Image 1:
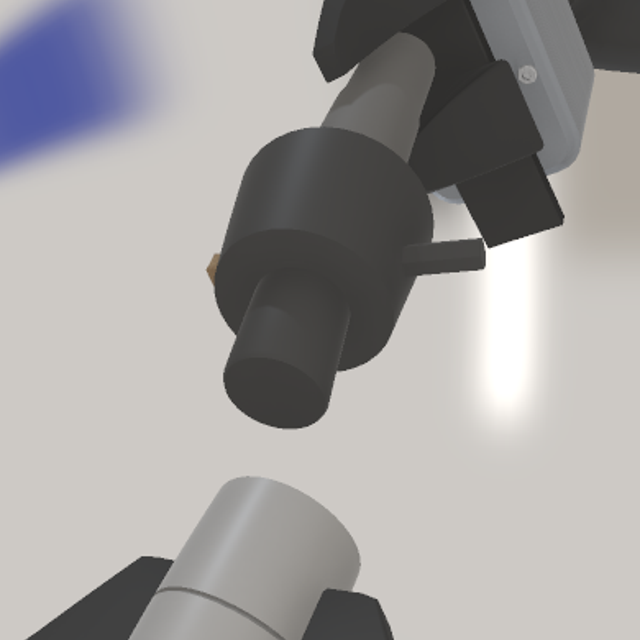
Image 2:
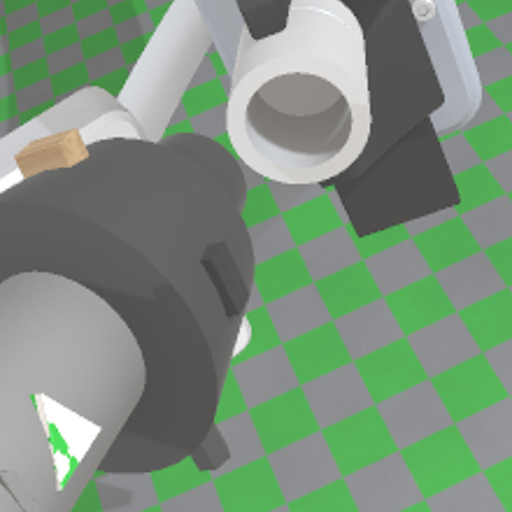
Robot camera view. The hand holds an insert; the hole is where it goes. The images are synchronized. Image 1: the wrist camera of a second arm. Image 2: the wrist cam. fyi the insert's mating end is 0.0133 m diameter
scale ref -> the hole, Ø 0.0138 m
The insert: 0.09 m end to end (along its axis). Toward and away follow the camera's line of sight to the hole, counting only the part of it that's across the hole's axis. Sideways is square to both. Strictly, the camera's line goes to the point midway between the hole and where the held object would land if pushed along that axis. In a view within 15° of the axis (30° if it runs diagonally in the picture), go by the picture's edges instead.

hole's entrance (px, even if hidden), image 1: (285, 537)
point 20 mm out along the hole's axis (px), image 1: (345, 429)
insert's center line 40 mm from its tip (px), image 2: (35, 386)
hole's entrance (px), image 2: (298, 121)
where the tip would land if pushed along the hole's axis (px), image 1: (232, 454)
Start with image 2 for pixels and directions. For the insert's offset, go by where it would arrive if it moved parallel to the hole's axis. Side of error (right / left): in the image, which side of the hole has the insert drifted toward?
Left
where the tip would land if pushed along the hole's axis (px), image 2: (205, 138)
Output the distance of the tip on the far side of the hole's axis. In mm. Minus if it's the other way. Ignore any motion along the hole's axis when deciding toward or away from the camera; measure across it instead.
+4.0
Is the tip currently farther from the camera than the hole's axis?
yes
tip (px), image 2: (197, 180)
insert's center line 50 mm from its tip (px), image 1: (356, 163)
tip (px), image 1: (274, 395)
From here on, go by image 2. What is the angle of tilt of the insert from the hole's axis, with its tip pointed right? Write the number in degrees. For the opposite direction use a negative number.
+16
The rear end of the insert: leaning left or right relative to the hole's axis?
left
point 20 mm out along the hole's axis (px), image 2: (295, 205)
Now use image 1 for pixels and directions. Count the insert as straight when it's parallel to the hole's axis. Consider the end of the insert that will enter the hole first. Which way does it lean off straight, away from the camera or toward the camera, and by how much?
Away from the camera, 5°
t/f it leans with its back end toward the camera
true
